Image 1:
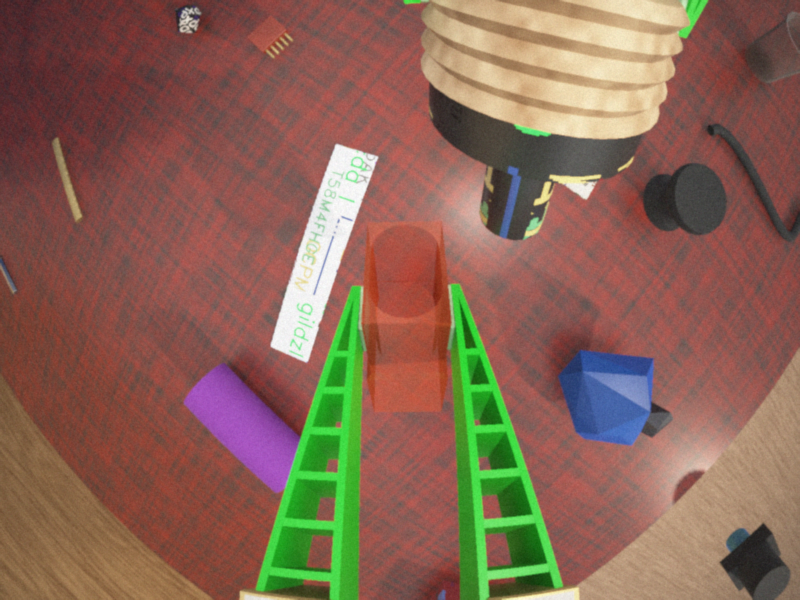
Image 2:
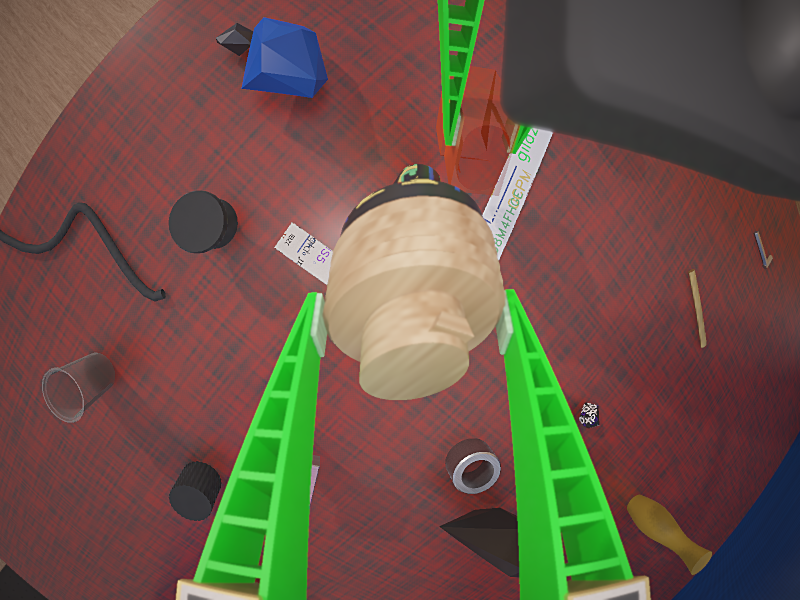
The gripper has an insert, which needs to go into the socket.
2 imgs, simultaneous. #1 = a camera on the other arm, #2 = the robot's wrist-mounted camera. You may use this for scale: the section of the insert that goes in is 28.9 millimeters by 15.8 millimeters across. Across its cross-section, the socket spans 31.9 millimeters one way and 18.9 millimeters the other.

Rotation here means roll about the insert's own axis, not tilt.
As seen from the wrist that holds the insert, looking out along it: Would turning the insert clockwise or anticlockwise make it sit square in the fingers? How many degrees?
anticlockwise, 31°

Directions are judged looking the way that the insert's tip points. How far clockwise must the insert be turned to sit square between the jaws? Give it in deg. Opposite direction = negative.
-31

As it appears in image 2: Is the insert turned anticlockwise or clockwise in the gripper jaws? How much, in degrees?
clockwise, 31°

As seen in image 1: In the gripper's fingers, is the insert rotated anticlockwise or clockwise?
clockwise
